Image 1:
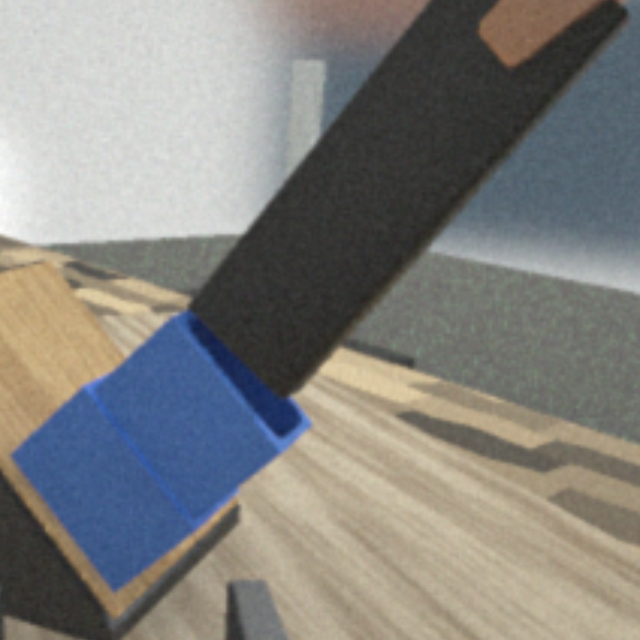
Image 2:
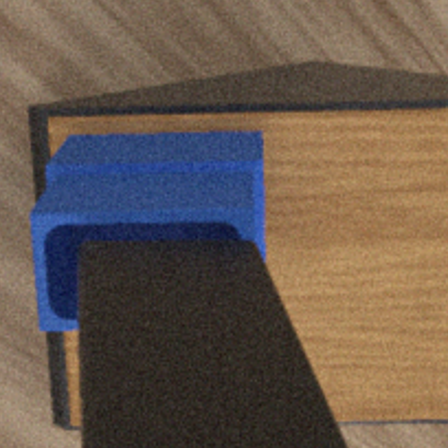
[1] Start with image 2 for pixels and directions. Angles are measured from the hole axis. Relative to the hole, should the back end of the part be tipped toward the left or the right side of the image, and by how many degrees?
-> Toward the left side, 9 degrees

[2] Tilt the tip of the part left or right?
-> Right

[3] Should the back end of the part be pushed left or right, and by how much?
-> Left, 9°

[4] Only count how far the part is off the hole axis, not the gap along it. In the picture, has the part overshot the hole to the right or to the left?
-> It has overshot to the right.

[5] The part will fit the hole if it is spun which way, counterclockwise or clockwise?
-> counterclockwise

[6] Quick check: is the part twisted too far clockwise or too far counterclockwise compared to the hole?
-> clockwise

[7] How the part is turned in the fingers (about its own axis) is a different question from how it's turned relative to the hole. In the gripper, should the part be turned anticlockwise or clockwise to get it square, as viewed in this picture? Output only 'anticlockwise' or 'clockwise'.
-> anticlockwise

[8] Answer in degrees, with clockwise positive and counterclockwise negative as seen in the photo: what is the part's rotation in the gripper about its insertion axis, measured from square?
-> +5°

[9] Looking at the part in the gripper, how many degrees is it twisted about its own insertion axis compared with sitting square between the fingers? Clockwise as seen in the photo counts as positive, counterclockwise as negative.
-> 5°
